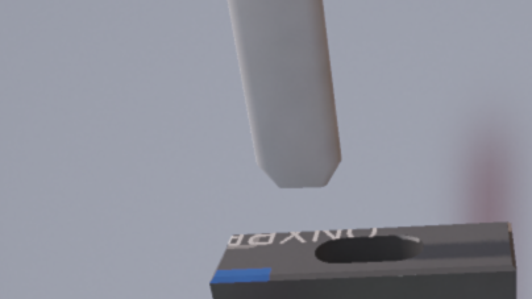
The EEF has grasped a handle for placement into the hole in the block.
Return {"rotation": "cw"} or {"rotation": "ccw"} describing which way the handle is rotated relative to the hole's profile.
{"rotation": "cw"}
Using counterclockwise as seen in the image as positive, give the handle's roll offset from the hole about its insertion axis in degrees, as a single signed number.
-5
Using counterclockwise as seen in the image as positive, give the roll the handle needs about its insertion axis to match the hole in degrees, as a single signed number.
5
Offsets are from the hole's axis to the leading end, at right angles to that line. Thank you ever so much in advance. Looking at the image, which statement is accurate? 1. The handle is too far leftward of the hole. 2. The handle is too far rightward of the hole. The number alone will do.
1
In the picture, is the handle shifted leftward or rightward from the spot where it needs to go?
It's shifted leftward.
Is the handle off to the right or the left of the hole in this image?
The left
